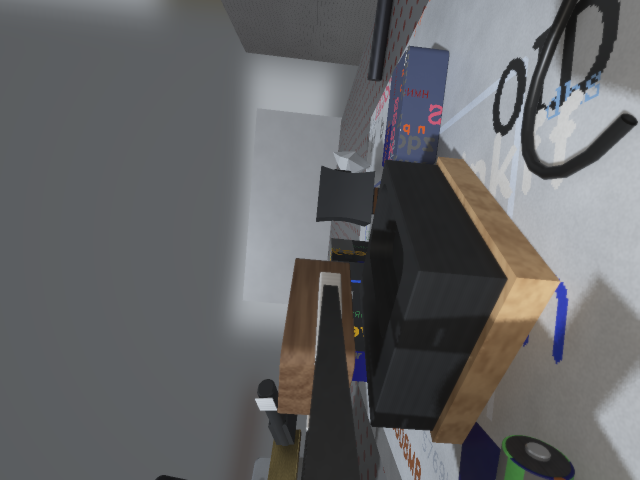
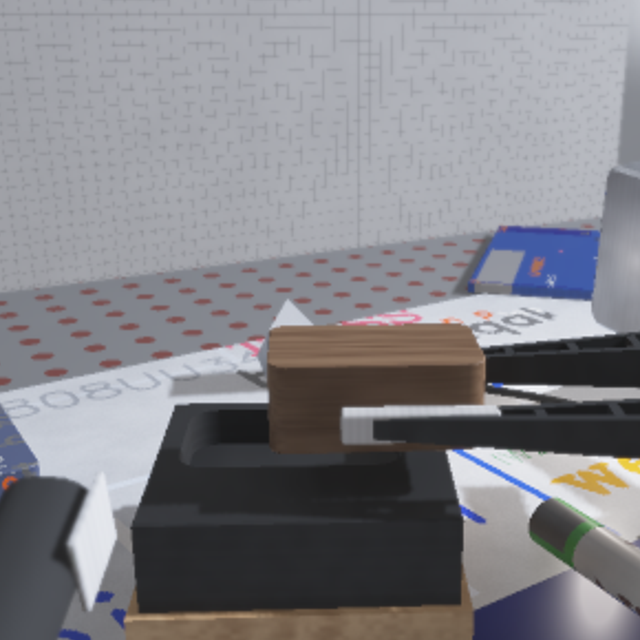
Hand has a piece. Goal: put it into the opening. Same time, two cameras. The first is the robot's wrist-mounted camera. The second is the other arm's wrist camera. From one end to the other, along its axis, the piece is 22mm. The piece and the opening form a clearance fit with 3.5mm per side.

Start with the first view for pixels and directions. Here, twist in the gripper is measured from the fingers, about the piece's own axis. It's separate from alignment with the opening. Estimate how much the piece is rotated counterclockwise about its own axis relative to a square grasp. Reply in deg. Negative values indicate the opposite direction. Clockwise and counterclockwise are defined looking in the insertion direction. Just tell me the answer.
1

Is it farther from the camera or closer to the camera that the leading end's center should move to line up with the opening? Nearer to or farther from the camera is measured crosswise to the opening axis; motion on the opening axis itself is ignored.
Farther

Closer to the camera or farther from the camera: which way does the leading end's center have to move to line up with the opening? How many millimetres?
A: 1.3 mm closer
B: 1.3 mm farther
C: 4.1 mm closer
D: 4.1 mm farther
B

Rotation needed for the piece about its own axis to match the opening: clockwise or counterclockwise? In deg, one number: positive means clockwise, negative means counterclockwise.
1
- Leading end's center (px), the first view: (346, 332)
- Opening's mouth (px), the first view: (383, 254)
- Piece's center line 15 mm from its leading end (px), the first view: (305, 329)
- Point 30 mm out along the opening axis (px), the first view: (304, 246)
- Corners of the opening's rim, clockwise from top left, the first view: (383, 177), (406, 260), (382, 347), (369, 250)
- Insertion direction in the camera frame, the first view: [0.99, 0.09, 0.05]
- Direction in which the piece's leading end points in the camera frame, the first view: [0.99, 0.09, 0.05]
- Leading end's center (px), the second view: (373, 426)
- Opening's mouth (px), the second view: (292, 435)
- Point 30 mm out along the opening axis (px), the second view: (290, 329)
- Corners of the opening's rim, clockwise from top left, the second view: (193, 410), (395, 407), (404, 464), (174, 468)
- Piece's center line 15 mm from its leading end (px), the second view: (374, 369)
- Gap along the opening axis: 11.8 mm
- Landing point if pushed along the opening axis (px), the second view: (373, 469)
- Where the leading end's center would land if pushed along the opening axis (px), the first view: (378, 335)
